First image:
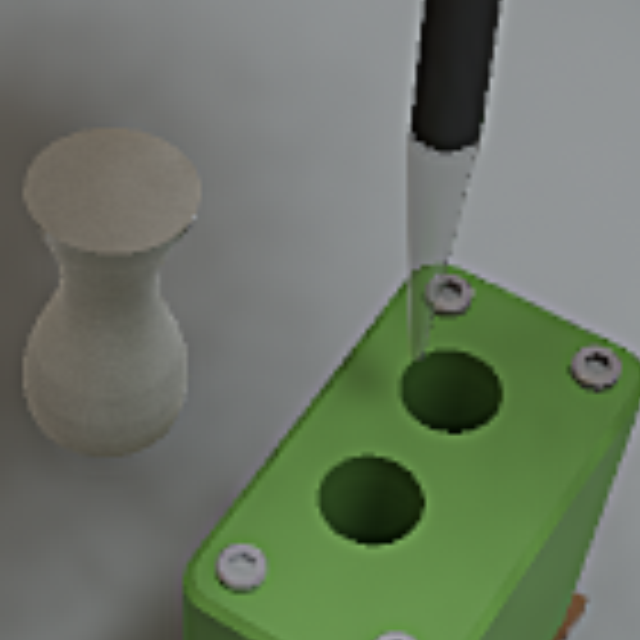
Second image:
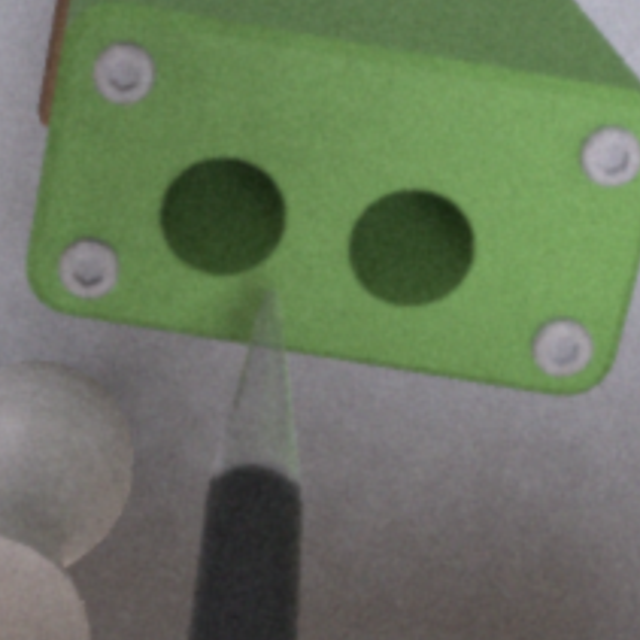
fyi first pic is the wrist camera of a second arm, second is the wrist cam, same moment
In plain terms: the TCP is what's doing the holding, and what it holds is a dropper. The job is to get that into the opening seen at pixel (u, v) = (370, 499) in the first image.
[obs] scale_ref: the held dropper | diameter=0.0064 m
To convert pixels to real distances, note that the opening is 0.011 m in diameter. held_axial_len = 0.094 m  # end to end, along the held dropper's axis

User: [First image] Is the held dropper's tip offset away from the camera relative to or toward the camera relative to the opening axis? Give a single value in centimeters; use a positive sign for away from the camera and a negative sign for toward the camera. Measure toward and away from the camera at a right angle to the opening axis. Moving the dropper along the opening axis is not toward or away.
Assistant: 1.2
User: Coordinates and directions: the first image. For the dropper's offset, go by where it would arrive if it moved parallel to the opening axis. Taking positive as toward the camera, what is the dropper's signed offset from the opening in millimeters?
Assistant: -12 mm
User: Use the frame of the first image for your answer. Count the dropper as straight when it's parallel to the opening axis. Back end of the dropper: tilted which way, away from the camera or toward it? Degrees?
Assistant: Away from the camera, 6°
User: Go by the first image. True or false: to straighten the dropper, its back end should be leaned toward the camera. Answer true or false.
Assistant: true
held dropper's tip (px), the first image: (416, 357)
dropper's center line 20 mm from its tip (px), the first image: (434, 215)
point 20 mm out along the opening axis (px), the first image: (389, 388)
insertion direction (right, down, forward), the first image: [0.06, 0.54, 0.84]
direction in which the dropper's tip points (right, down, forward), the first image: [0.06, 0.63, 0.77]
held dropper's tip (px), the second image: (271, 296)
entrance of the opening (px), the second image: (411, 248)
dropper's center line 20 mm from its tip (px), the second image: (261, 421)
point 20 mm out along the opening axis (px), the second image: (445, 348)
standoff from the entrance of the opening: 0.9 cm
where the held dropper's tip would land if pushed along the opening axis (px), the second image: (265, 254)
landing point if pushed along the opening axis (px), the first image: (407, 406)
